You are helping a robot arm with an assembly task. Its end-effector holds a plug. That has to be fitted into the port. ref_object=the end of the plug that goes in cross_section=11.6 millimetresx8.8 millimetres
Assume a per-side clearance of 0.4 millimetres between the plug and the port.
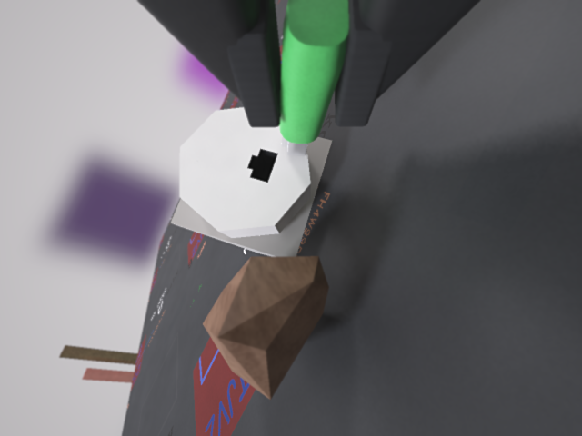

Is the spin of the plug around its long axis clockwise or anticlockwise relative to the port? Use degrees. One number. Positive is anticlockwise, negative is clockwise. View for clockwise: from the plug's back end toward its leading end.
16.4

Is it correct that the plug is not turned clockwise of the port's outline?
Yes

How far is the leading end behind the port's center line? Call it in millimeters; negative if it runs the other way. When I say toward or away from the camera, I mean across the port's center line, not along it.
6.2

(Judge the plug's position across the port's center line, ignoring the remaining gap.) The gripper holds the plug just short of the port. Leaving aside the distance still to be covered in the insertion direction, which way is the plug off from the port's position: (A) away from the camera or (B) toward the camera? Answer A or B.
A

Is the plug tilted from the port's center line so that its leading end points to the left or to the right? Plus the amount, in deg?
left, 6.7 deg

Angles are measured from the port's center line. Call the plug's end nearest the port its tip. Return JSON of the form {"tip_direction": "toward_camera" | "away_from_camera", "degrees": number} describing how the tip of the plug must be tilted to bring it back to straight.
{"tip_direction": "toward_camera", "degrees": 3.7}

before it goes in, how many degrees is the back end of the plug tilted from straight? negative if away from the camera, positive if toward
+3.7°
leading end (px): (296, 141)
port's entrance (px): (264, 165)
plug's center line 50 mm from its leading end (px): (317, 22)
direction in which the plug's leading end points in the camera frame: [-0.06, 0.18, 0.98]

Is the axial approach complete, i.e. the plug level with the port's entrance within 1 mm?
yes
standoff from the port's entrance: 0.7 mm
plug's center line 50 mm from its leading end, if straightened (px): (284, 14)
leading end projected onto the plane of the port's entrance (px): (296, 142)
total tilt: 7.7 deg
